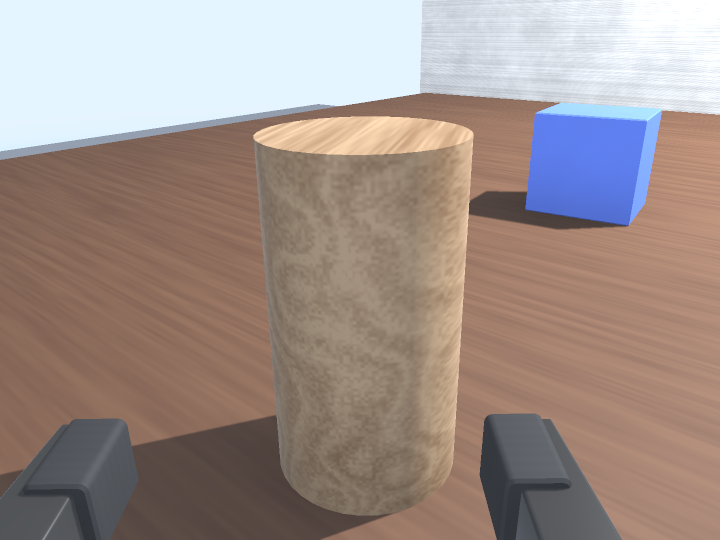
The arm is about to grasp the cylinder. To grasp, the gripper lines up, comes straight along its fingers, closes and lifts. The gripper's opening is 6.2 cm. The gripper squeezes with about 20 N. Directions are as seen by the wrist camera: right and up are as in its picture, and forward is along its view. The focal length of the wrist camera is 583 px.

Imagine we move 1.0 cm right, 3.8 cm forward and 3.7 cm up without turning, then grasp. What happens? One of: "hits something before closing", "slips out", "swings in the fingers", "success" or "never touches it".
success

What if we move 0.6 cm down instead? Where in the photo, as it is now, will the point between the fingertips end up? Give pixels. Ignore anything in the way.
(307, 480)
